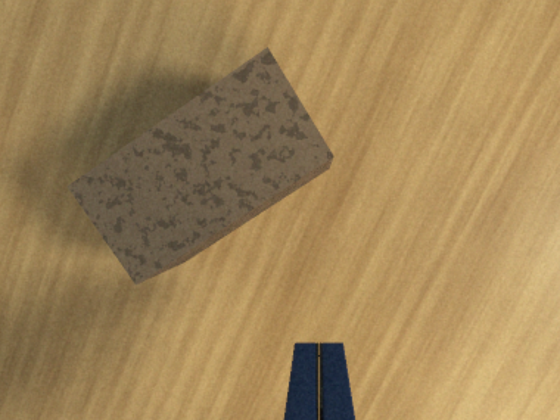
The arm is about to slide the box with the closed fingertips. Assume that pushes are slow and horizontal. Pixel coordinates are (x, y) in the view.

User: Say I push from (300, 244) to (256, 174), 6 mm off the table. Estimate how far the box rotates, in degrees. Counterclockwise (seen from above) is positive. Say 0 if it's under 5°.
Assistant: 11
